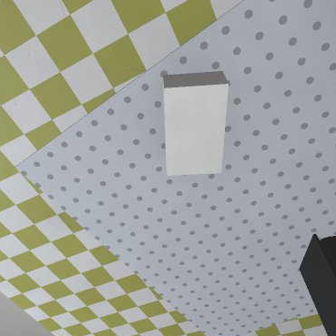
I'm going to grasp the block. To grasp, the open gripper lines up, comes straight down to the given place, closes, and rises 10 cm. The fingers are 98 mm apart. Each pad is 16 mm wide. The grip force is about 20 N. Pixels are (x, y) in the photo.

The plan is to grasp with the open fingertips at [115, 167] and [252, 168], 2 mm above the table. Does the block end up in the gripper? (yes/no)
no
